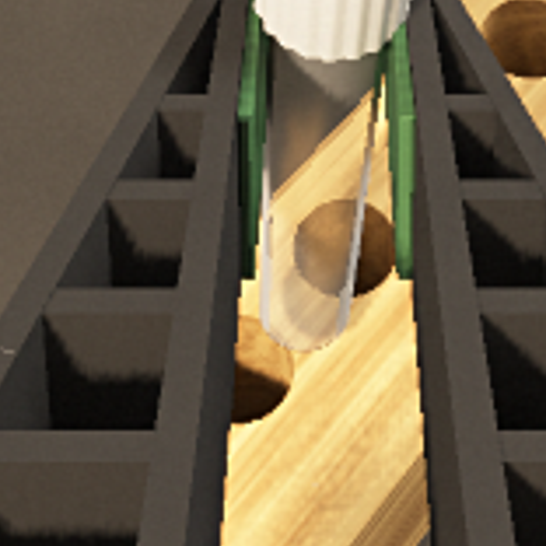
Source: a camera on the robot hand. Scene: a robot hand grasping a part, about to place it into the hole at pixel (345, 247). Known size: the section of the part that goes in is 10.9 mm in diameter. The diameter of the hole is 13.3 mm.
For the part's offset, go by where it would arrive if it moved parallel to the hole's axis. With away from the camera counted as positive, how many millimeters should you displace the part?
10 mm

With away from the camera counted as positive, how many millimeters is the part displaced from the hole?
-10 mm

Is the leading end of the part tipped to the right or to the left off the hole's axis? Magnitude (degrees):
5 degrees left

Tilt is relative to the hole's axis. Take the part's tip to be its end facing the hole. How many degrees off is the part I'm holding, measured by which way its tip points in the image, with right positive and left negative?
-5°

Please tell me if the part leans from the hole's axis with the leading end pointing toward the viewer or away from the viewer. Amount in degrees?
0 degrees
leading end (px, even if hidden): [303, 310]
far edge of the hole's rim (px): [340, 199]
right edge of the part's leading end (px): [344, 307]
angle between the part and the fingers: 61 degrees
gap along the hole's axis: 5 mm
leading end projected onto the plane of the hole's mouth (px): [305, 328]
